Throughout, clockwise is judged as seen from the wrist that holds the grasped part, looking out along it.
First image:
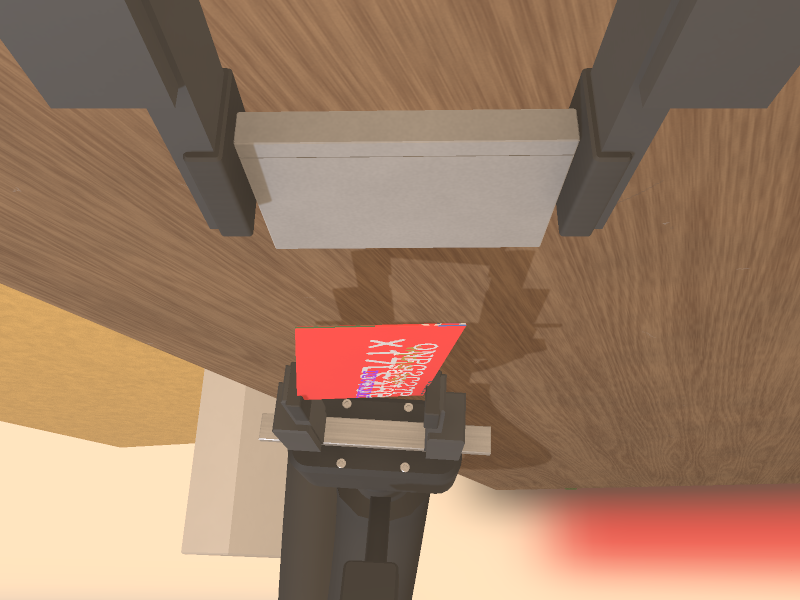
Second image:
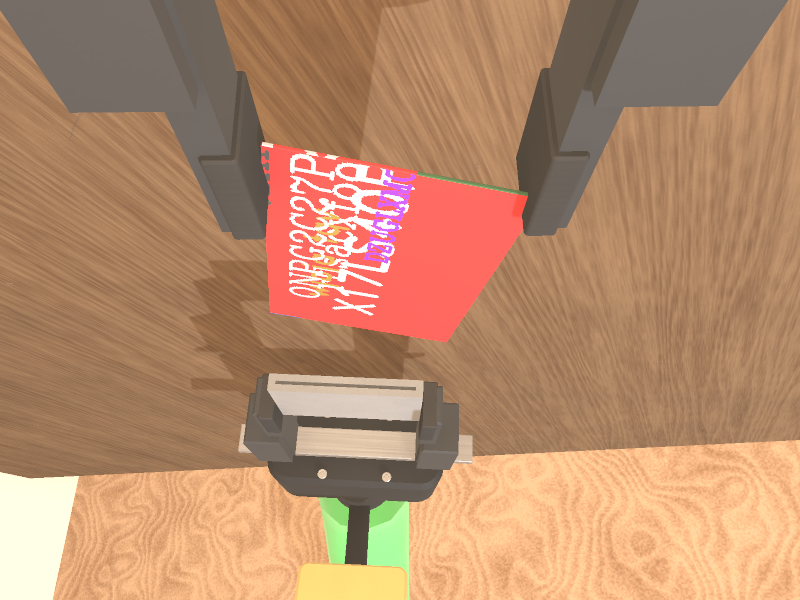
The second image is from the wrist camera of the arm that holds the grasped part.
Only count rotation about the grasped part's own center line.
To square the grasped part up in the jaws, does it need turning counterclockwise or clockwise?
counterclockwise

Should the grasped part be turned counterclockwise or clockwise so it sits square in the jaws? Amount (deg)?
8 deg counterclockwise
